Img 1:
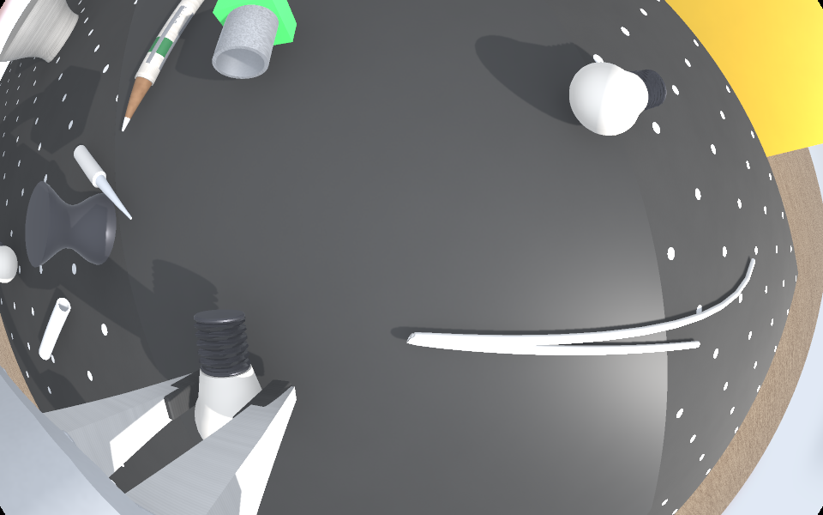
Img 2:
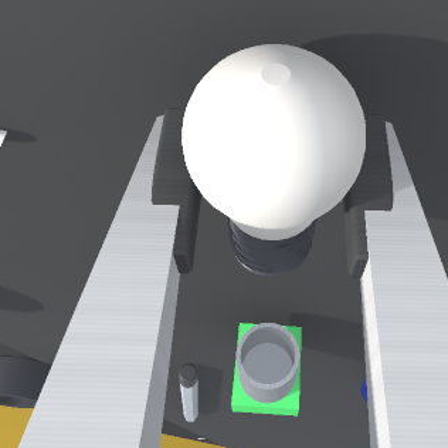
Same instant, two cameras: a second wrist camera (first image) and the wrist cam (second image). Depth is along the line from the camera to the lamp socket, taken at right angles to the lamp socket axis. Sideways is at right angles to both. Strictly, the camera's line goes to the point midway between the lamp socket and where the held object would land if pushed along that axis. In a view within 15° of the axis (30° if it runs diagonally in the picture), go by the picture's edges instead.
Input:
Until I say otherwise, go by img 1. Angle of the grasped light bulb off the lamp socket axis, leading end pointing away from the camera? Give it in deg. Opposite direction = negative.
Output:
0

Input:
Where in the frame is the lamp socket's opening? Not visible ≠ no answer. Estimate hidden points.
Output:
[240, 63]

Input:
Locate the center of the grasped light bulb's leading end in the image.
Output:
[219, 313]

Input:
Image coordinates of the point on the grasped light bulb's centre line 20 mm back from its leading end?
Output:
[227, 376]

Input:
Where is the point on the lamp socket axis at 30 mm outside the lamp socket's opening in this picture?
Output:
[224, 143]

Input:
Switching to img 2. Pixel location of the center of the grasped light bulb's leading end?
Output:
[271, 239]

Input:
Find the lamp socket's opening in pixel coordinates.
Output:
[267, 354]

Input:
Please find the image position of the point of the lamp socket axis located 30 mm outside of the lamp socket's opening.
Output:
[268, 323]

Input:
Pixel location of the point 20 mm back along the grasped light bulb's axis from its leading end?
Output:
[272, 187]

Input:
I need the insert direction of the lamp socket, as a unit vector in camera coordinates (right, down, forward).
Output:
[-0.02, 0.62, 0.79]

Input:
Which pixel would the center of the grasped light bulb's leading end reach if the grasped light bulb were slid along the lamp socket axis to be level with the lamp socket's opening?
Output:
[268, 355]

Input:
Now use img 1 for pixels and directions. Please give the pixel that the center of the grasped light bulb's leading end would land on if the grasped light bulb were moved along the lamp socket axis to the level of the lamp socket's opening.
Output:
[239, 63]
